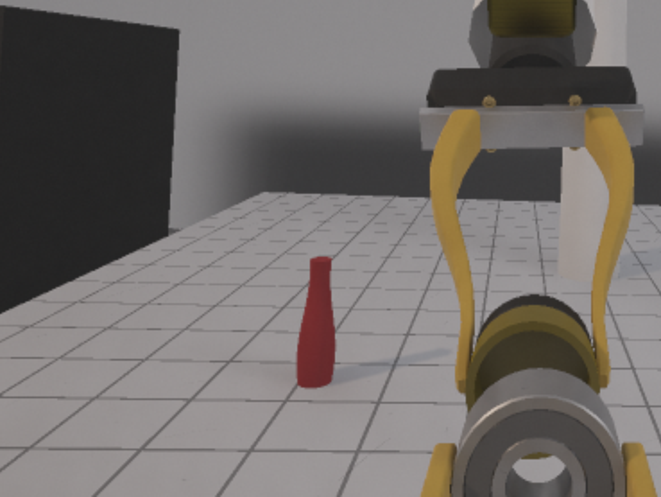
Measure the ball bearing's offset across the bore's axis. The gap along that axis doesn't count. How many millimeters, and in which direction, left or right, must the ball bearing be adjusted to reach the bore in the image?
1 mm, left
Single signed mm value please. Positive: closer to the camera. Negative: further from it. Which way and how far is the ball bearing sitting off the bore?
9
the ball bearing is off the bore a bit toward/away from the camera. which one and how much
toward, 9 mm
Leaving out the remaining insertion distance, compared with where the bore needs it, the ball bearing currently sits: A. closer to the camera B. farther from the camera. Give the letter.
A
